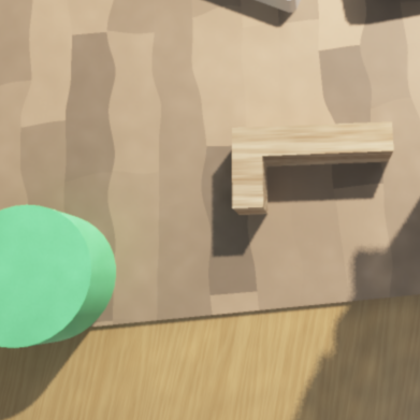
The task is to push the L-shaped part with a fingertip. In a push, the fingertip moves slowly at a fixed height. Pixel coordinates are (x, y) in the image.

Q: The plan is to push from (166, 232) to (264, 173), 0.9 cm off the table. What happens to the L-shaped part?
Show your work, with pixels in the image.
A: In the image, it goes mostly right.
The center of mass is at (298, 155).
The push's line passes through the center of mass.
Pushing right, through the center of mass, slides it with almost no turn.
Answer: It slides along with almost no turn.
